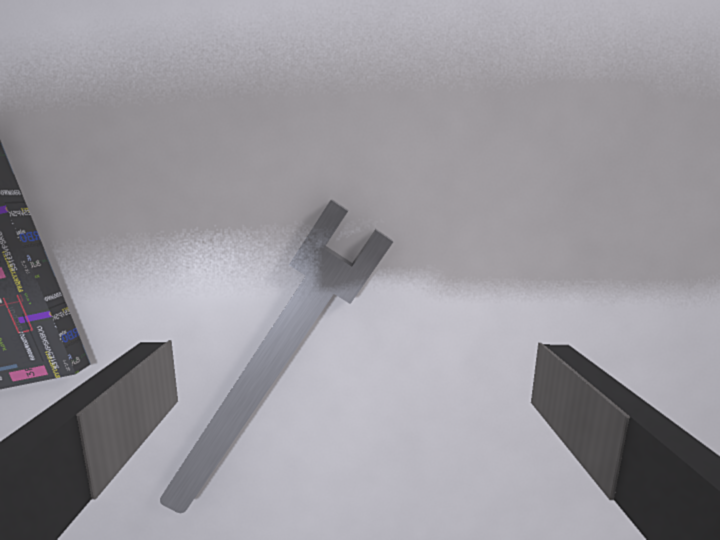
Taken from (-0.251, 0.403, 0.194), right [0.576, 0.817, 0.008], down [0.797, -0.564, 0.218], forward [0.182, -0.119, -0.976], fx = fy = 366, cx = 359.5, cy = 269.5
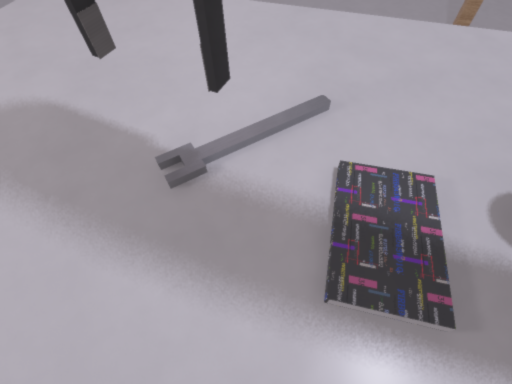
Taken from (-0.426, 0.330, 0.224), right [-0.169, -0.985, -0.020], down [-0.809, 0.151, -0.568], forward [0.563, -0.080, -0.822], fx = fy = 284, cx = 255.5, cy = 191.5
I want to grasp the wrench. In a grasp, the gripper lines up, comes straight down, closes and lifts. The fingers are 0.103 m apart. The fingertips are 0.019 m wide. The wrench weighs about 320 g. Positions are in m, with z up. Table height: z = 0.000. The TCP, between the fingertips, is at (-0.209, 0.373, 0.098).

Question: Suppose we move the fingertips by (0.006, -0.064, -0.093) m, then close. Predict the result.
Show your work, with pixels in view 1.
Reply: Open fingertips: (176, 359) and (361, 360)
Their height above the table: 0.005 m
Way in: clear.
The fingers overlap it by 0.005 m from their tips.
Width at the pads: 0.032 m
Once gripped, the pads press on it head-on.
Weight: about 320 g
Center of mass: (268, 360), 0.000 m horizontally from the middle of where it's gripped
The pads can hold that.
Answer: It's held firmly, and lifts cleanly.
